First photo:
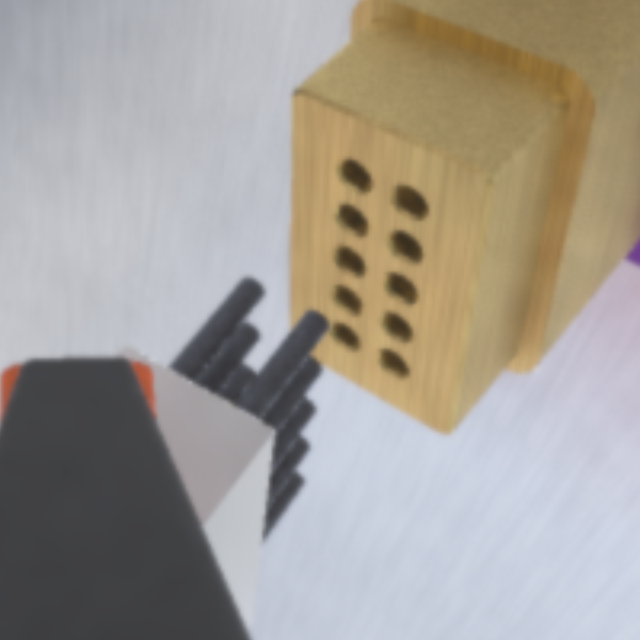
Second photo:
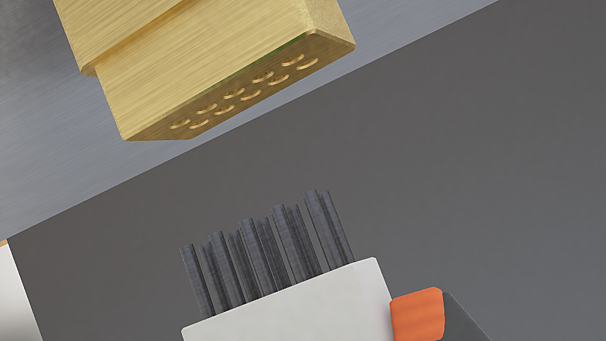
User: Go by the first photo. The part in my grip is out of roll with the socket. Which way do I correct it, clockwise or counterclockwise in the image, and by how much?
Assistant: Counterclockwise, by 4°.
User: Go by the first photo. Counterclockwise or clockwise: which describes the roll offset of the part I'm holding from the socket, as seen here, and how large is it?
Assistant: Clockwise, 4°.
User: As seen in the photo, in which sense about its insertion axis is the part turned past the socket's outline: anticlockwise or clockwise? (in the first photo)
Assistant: clockwise
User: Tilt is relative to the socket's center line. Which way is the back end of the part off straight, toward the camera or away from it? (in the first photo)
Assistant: Toward the camera, by 2°.
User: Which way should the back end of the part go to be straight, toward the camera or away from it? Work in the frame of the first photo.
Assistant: Away from the camera, by 2°.
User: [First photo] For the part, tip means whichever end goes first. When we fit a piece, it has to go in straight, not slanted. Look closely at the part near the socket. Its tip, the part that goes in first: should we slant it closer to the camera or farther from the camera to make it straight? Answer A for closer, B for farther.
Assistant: A
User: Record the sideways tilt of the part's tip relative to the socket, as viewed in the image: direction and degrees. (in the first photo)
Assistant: Left, 5°
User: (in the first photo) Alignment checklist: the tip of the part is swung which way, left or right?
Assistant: left
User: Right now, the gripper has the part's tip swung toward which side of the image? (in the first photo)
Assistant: Left
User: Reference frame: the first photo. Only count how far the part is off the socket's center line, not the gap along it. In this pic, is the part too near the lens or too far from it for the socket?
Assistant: Too near
